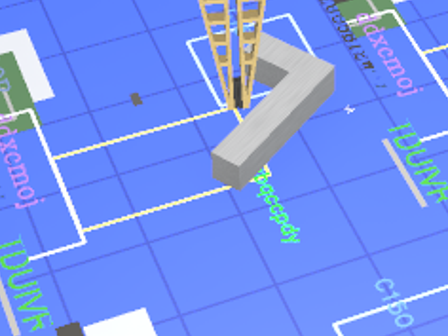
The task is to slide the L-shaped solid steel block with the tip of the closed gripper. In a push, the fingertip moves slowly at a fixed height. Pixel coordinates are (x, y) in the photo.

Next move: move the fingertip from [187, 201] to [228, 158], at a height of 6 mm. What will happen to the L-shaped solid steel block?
It slides along with almost no turn.
